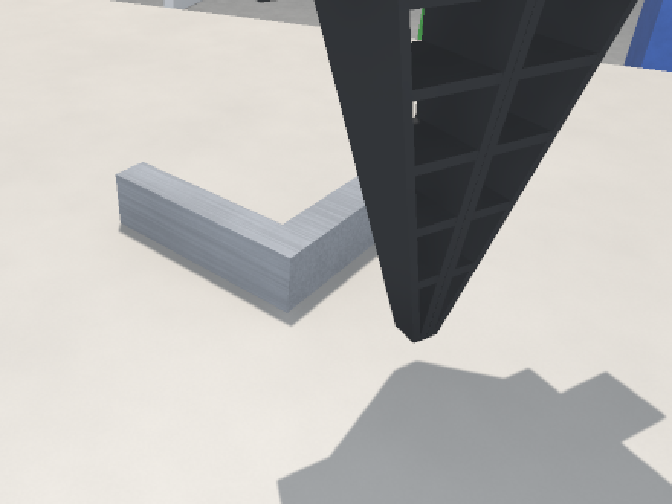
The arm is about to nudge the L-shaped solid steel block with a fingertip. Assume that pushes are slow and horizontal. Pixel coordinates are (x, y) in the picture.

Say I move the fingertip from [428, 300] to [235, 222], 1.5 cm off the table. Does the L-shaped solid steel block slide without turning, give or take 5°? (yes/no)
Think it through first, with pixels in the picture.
In the picture, it goes mostly left.
The center of mass is at [266, 227]. Projected to the push's height, it's at [267, 218].
The push's line passes below the center of mass.
Pushing left, below the center of mass, turns it clockwise.
Answer: no
